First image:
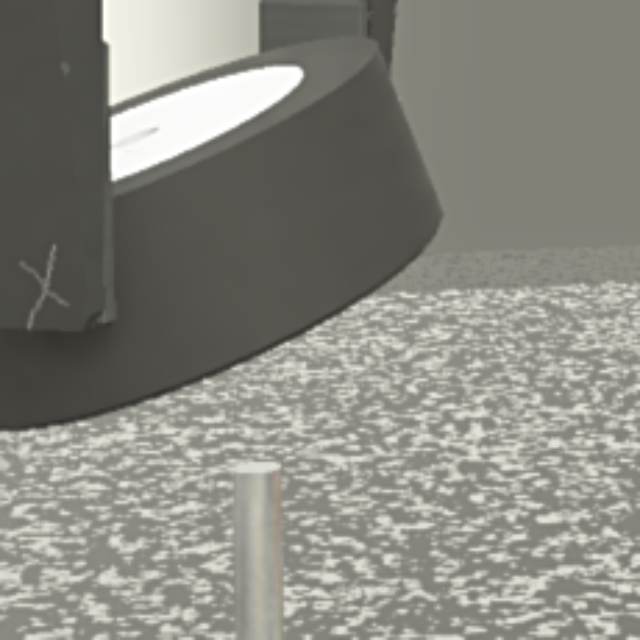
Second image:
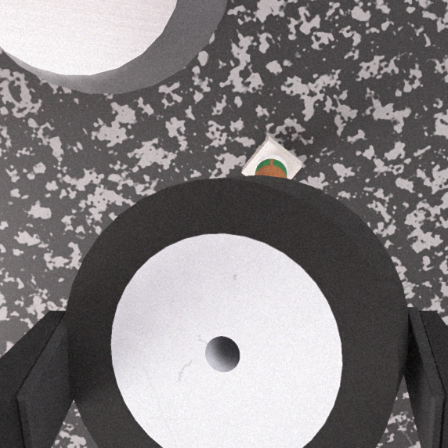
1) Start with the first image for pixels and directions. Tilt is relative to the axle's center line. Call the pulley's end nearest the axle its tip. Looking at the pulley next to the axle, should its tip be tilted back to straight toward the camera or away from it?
Its tip should be tilted back toward the camera.

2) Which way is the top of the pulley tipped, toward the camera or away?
toward

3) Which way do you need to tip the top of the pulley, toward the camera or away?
away

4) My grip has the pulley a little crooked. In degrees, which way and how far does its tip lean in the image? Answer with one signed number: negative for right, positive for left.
-20°

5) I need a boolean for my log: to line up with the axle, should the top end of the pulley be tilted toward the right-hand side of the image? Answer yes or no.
yes

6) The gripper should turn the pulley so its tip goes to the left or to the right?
So the tip goes to the left.

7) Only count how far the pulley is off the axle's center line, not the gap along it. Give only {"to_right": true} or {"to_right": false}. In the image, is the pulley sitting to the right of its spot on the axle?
{"to_right": false}

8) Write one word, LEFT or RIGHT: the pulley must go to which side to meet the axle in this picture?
RIGHT

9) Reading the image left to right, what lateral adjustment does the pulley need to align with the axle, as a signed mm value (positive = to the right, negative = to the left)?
+4.5 mm

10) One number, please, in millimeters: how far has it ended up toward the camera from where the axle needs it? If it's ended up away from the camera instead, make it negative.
-3.7 mm

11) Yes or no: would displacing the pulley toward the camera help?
Yes
